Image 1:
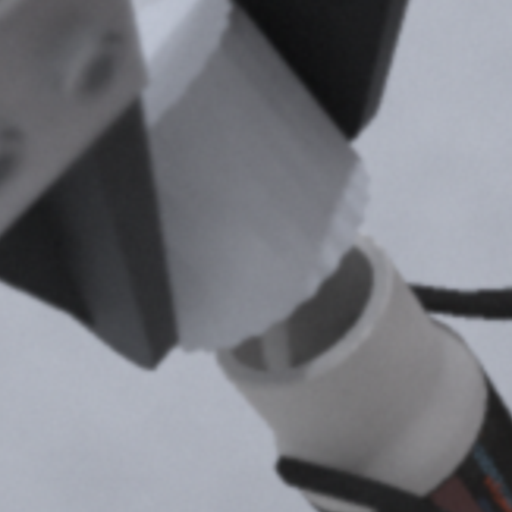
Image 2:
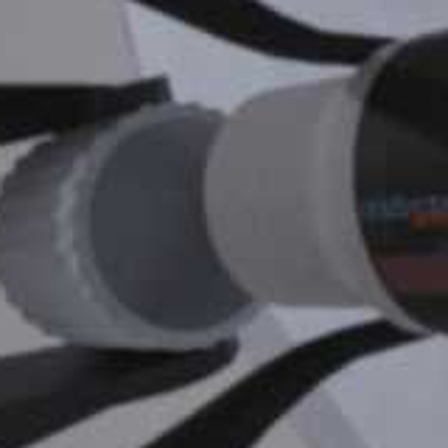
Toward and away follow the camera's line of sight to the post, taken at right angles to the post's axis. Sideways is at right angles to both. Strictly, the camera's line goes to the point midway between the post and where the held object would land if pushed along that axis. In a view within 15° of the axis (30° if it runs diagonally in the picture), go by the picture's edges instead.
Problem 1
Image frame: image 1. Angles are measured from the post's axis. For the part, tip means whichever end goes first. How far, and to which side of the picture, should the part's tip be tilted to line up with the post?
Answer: 6° to the left
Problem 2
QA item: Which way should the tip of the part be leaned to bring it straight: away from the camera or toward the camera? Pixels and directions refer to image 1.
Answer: The tip should be leaned 5° away from the camera.
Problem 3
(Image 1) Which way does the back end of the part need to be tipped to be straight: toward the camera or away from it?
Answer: The back end needs to be tipped toward the camera.
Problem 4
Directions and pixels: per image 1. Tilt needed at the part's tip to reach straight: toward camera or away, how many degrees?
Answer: Away, 5°
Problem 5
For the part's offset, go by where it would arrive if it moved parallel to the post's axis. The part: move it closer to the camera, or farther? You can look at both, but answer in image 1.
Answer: Farther
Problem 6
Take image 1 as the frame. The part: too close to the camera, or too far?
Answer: Too close
